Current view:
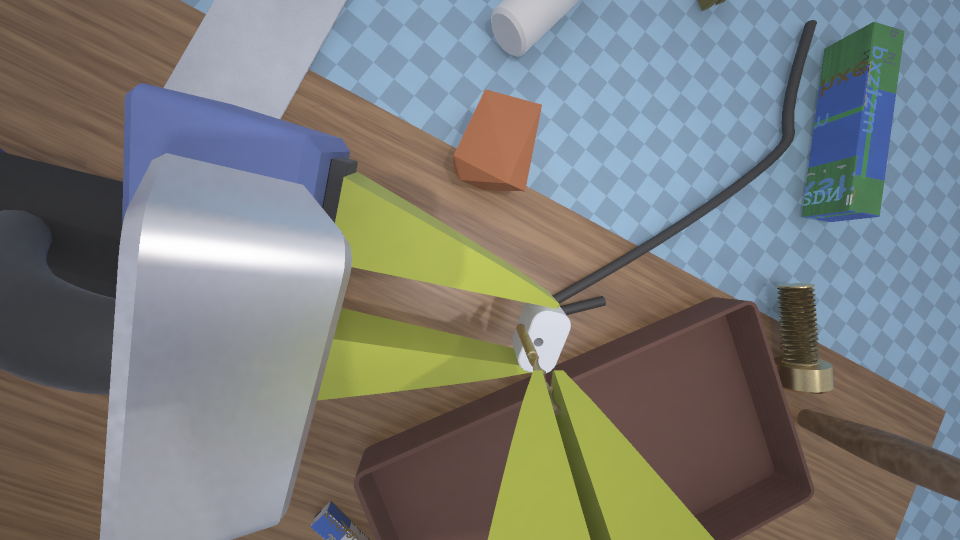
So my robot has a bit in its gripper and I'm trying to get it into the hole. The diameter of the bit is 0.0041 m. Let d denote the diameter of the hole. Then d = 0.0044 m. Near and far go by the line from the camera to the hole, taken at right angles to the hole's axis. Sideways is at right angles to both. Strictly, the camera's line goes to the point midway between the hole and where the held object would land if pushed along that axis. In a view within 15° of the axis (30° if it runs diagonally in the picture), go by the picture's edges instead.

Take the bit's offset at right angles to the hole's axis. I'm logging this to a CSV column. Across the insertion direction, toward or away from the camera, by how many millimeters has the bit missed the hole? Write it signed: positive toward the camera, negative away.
10.5

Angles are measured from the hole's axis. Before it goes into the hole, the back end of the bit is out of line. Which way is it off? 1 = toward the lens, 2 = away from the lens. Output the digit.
1

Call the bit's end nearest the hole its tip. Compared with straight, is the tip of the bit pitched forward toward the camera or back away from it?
The tip is pitched back away from the camera.

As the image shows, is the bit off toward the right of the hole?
No
